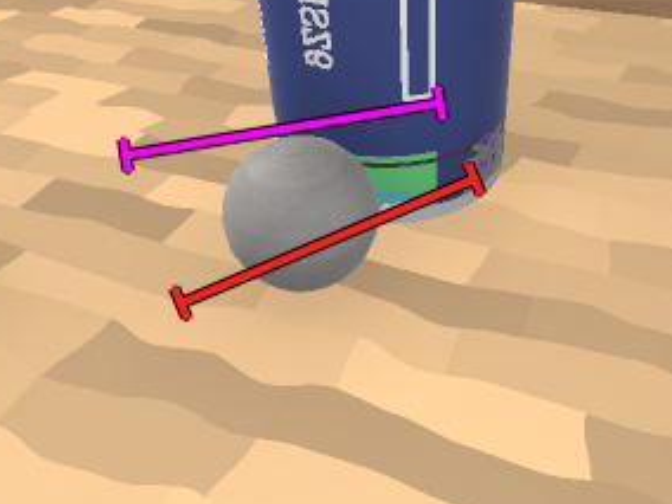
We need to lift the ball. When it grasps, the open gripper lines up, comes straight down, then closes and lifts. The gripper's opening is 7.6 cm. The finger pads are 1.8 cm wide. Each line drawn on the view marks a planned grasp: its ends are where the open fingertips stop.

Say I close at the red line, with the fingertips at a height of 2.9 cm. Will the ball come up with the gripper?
No.
